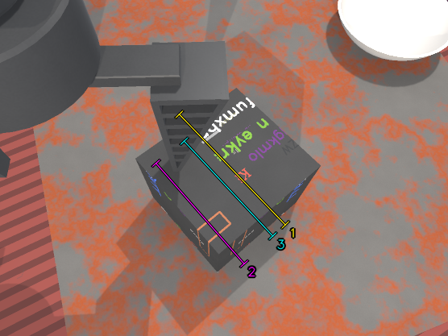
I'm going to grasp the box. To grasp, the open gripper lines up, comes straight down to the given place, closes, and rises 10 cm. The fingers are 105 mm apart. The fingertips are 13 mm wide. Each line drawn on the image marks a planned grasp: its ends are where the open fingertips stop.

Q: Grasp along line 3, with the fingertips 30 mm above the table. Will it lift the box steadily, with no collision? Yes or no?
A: Yes
